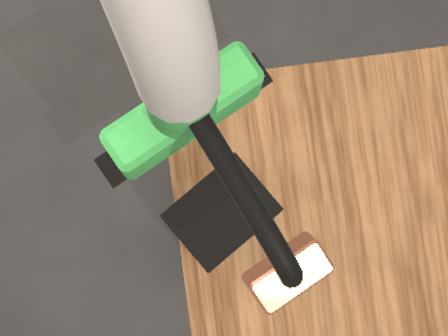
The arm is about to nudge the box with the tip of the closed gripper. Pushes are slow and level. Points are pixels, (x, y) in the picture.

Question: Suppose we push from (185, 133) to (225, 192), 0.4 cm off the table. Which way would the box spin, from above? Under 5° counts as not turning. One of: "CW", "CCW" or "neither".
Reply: CW
